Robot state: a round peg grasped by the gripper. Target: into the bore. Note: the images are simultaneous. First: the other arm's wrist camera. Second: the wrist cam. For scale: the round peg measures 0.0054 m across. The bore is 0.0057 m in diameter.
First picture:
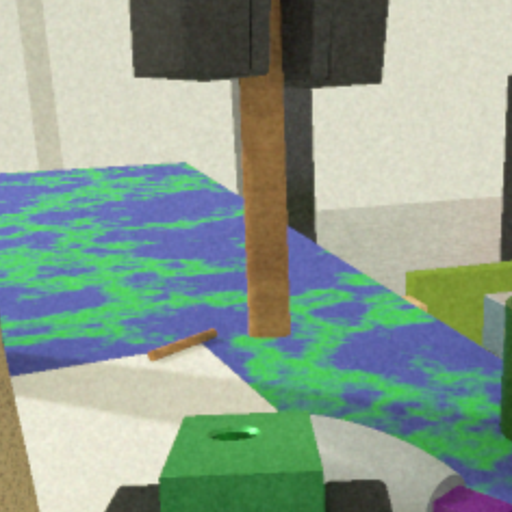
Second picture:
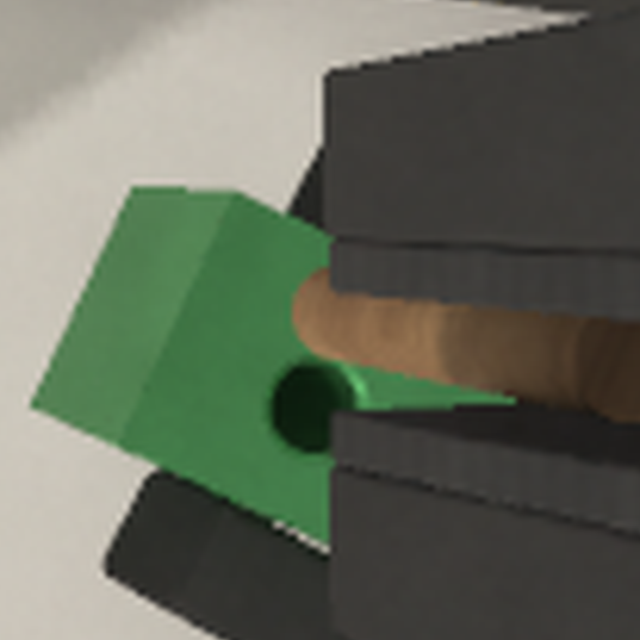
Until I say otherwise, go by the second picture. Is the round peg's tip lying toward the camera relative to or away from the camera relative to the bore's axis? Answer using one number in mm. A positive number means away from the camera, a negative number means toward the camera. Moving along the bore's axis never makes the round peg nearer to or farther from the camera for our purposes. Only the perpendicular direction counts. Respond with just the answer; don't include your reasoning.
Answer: -3.5

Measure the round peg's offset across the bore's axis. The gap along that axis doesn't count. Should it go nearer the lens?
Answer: No

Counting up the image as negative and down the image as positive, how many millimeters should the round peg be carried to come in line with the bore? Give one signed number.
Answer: +5.9 mm

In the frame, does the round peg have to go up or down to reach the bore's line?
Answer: It has to go down in the frame.
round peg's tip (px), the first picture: [269, 335]
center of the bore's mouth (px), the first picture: [233, 433]
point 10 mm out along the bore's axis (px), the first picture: [230, 355]
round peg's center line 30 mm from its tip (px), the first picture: [261, 97]
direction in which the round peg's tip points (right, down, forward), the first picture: [0.03, 0.99, 0.14]
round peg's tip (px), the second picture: [337, 312]
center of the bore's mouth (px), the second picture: [316, 408]
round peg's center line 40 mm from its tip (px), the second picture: [592, 353]
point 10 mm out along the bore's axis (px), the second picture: [364, 421]
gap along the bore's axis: 11.7 mm
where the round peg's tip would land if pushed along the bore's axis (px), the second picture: [283, 303]
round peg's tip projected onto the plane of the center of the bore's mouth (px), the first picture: [273, 422]

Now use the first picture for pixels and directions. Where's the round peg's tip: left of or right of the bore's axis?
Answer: right

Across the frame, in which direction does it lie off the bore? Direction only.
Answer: right
